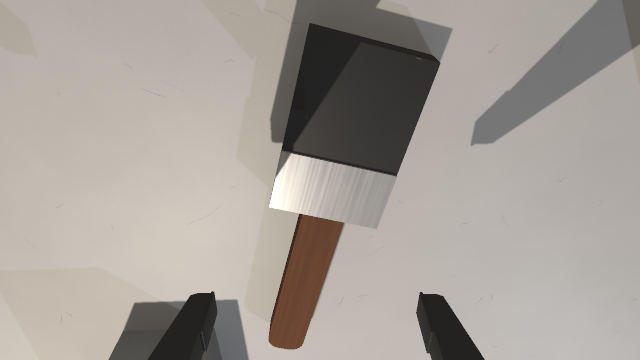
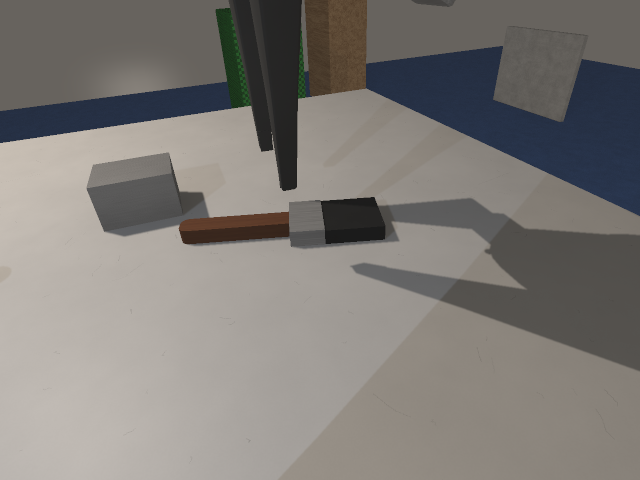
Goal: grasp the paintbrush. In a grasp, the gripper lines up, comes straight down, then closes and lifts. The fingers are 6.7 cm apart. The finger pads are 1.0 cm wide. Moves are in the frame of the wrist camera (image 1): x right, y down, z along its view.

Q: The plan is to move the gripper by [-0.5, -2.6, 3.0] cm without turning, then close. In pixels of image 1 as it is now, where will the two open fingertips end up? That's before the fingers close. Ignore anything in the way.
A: [222, 215] and [388, 216]

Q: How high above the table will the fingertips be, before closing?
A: 1.5 cm

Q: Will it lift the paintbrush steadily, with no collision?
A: No.

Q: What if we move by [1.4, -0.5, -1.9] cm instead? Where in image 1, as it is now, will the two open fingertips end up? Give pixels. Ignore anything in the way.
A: [246, 305] and [481, 306]

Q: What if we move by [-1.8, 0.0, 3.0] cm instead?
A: [191, 279] and [356, 280]
